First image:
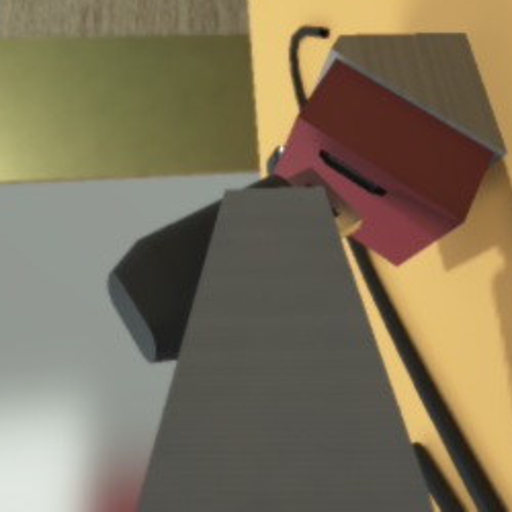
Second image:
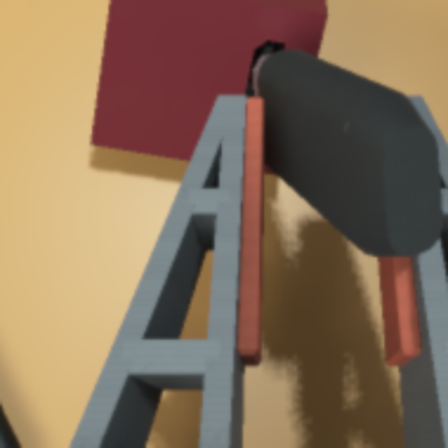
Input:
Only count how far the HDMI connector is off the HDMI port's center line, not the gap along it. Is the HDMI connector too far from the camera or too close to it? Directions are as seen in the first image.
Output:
Too close to the camera, by 0.7 mm.
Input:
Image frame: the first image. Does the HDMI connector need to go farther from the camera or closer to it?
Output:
Farther from the camera, by 0.7 mm.
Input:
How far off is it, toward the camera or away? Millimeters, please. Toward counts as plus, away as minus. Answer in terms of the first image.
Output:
+0.7 mm
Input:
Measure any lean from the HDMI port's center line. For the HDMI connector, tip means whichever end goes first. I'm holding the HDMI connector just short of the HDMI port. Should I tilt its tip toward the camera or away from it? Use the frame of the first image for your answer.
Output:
Toward the camera.
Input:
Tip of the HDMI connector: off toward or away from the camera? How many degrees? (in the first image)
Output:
Away, 21°
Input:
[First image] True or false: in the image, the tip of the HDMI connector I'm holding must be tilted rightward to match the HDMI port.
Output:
False
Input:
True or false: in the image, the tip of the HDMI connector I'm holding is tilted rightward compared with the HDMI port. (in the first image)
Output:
True
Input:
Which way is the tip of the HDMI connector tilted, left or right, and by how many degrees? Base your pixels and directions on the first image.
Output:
Right, 22 degrees
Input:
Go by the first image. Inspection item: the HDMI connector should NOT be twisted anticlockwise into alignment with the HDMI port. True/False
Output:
True
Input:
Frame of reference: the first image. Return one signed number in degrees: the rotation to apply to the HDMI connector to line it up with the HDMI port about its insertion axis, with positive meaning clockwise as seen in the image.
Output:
11
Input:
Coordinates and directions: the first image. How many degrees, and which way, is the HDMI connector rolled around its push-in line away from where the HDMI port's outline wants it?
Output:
11° counterclockwise.
